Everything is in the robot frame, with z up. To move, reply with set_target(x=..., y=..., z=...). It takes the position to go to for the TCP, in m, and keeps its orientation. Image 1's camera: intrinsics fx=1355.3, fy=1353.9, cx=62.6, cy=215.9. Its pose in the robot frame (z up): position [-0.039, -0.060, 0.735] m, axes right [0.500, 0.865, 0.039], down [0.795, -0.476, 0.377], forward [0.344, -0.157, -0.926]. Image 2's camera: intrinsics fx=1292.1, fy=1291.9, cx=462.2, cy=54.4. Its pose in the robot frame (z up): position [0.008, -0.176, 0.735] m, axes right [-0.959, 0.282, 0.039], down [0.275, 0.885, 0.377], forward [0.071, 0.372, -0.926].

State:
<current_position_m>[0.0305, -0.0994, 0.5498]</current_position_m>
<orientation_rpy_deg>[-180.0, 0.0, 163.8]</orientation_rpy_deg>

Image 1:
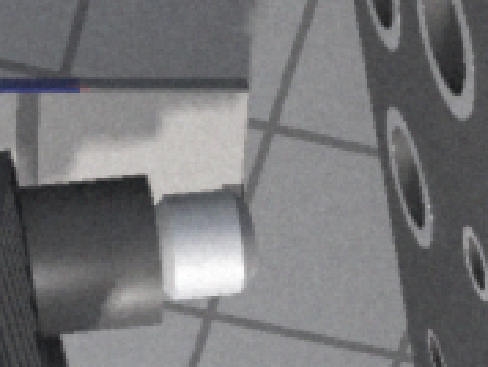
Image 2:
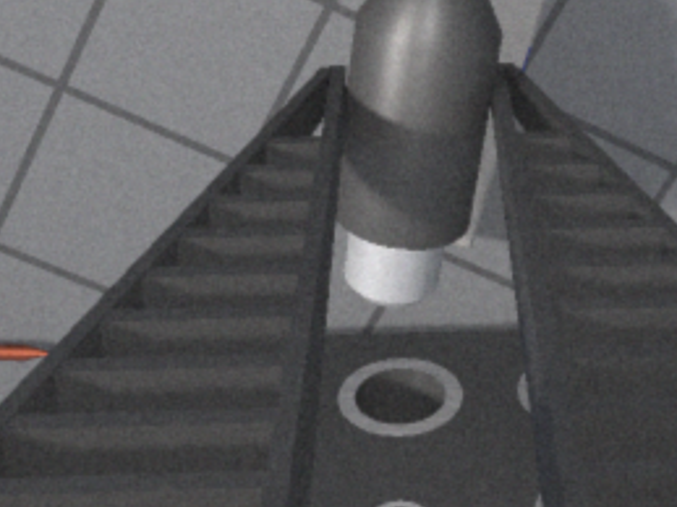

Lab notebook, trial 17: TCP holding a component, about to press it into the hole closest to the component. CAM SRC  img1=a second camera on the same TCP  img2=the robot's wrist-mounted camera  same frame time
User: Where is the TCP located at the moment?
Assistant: [0.0305, -0.0994, 0.5498]

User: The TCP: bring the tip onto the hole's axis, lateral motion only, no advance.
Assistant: set_target(x=0.0294, y=-0.0991, z=0.5444)
